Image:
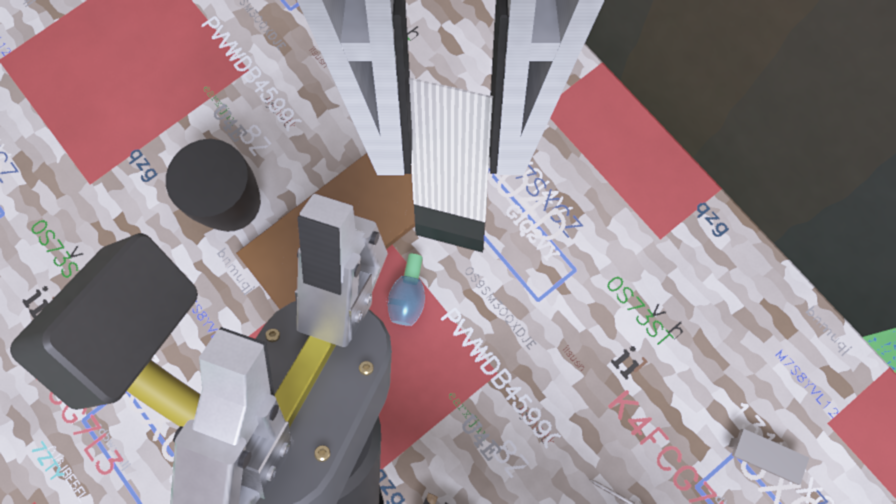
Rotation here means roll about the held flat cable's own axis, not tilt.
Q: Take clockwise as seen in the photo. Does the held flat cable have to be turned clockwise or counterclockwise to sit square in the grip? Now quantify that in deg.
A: 18 degrees counterclockwise

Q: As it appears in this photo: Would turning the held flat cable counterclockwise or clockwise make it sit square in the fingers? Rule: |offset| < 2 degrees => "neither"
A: Counterclockwise

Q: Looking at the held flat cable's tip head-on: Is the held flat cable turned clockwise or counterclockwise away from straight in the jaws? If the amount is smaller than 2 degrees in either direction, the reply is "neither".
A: Counterclockwise
